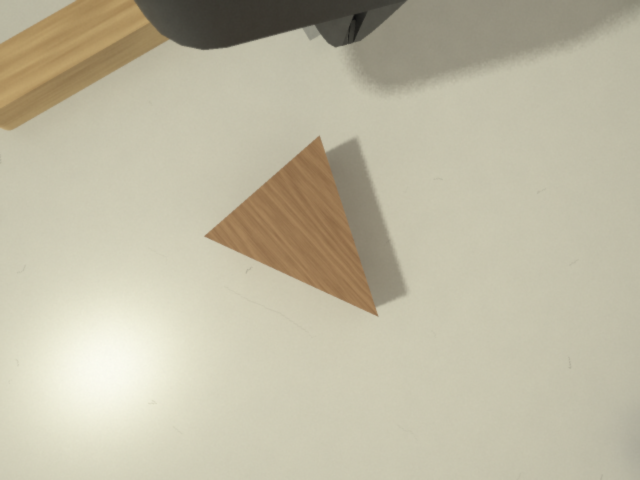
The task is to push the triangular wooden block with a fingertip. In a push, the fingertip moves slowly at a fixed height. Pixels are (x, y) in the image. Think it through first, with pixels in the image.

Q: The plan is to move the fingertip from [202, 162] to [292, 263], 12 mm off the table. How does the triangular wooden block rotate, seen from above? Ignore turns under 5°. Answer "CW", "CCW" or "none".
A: Center of mass: [302, 232]
Looking along the push, its line passes 14 mm right of the center of mass.
Pushing on the right turns it counterclockwise.
Answer: CCW
